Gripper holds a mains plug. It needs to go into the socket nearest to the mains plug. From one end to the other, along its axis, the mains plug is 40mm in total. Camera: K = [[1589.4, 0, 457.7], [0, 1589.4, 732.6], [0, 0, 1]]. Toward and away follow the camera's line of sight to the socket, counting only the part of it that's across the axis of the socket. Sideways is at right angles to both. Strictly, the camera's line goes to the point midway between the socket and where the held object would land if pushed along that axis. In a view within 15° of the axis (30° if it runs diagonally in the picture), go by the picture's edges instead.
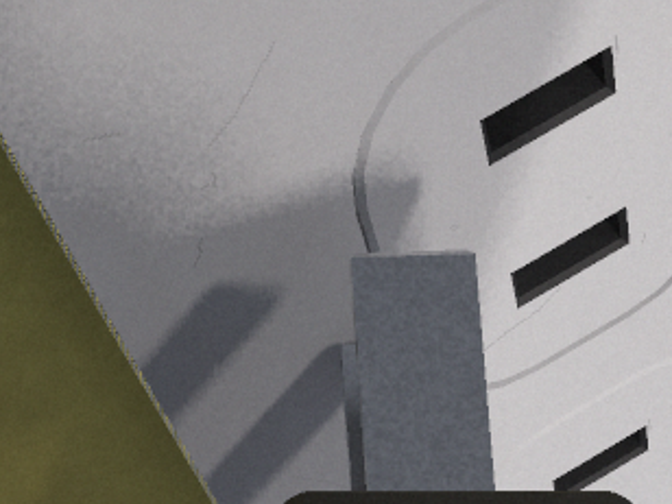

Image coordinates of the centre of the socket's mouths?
(561, 187)
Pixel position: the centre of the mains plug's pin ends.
(401, 301)
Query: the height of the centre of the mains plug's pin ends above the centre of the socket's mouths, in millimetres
3.7 mm
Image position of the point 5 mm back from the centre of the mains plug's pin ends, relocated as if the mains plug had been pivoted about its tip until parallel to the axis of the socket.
(446, 363)
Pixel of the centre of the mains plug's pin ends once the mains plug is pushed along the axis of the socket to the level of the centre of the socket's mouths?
(369, 257)
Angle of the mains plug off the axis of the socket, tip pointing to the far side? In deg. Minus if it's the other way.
-10
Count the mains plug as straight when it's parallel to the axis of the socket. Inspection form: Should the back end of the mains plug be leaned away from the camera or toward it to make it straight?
The back end should be leaned 10° toward the camera.
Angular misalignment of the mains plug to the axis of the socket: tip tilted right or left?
Right
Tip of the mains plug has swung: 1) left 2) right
2
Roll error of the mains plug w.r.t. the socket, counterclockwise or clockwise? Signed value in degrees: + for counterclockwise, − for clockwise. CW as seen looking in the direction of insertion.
-10
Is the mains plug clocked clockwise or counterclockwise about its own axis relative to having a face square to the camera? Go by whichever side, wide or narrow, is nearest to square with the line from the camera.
Clockwise
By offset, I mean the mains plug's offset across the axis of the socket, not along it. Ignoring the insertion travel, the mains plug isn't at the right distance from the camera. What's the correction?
Move it farther from the camera.
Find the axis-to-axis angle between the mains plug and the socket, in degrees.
33 degrees
